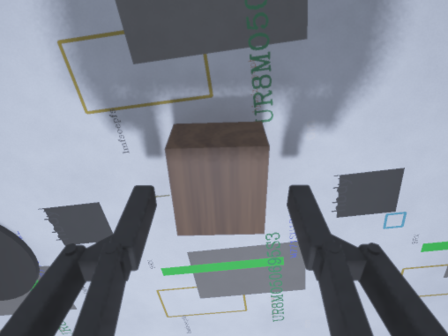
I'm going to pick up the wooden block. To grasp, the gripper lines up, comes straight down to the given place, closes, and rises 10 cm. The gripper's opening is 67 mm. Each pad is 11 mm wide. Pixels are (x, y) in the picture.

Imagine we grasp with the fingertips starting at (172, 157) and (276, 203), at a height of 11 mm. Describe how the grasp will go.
A finger hits the wooden block on the way in.
